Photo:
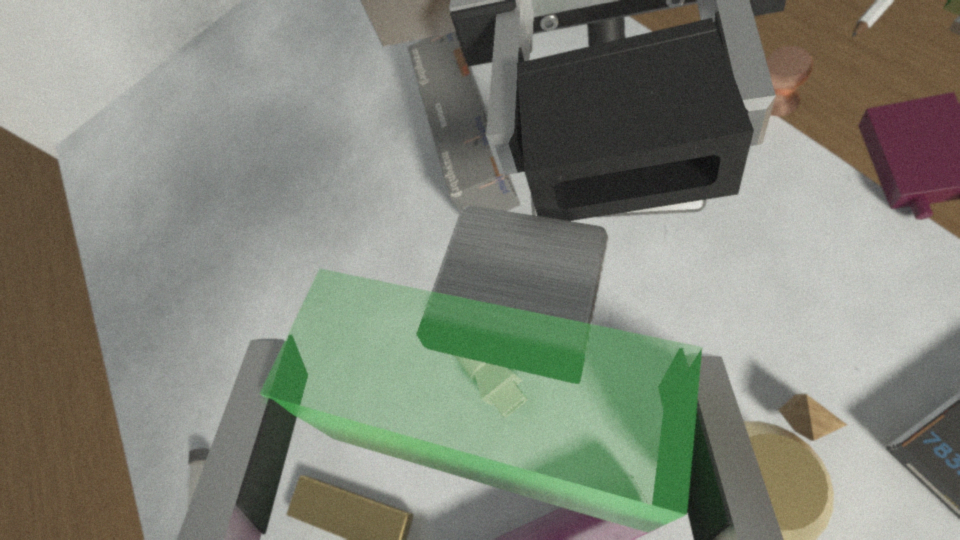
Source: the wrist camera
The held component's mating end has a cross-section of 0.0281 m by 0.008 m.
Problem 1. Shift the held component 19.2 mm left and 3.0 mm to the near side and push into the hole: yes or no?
No. That move goes the wrong way. Swing the held component's tail end 16.6° right, pivoting on its tip. Roll it 7.8° counterclockwise, as seen from its tail end. Shift the held component 19.2 mm right and 3.0 mm to the near side. Then push it straight in.

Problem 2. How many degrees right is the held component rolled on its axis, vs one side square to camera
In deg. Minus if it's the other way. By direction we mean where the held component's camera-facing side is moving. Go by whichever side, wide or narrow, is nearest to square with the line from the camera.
-10.6

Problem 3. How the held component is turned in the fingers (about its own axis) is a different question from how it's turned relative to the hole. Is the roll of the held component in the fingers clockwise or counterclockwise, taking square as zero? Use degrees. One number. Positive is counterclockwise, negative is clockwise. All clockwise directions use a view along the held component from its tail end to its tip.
8.8
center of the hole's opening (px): [634, 183]
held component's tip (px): [533, 226]
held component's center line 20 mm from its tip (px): [507, 320]
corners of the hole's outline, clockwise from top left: [552, 183], [721, 153], [716, 184], [558, 210]
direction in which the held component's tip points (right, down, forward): [0.28, -0.85, 0.45]
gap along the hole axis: 4.0 mm
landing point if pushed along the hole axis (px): [532, 209]
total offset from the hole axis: 19.4 mm
